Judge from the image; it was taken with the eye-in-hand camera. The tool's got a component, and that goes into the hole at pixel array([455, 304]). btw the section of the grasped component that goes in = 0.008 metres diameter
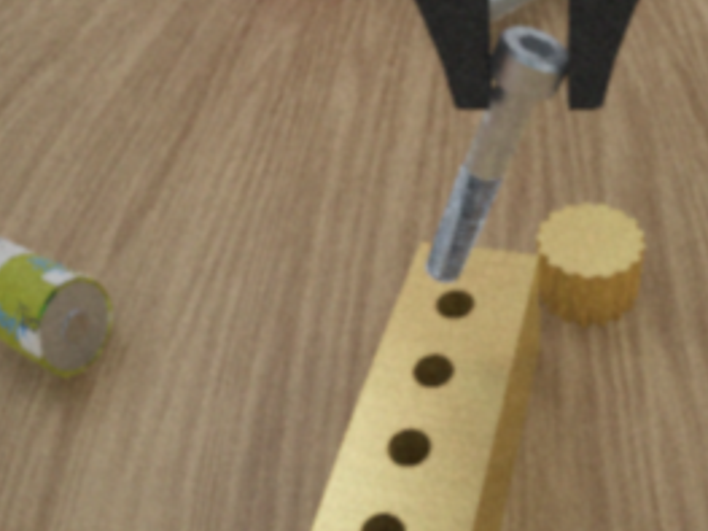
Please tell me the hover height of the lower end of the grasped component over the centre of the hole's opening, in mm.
19.2 mm
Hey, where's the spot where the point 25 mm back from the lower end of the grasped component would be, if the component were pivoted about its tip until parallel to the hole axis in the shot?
(428, 175)
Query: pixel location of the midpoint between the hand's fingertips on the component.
(529, 99)
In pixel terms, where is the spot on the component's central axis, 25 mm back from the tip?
(478, 182)
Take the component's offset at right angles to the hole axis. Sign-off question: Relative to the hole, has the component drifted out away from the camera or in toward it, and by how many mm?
In toward the camera, 7.2 mm
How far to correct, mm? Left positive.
-1.5 mm
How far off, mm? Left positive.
1.5 mm
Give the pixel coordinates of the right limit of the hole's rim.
(474, 301)
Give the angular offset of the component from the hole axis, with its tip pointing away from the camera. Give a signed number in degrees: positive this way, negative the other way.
5
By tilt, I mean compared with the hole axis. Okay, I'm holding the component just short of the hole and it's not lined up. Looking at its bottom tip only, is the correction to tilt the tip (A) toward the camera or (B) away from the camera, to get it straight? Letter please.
A
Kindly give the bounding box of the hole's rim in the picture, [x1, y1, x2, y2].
[435, 289, 474, 319]
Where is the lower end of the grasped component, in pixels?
(442, 269)
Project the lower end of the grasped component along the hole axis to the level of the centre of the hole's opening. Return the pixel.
(452, 328)
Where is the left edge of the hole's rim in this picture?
(435, 307)
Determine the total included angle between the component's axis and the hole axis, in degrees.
21°
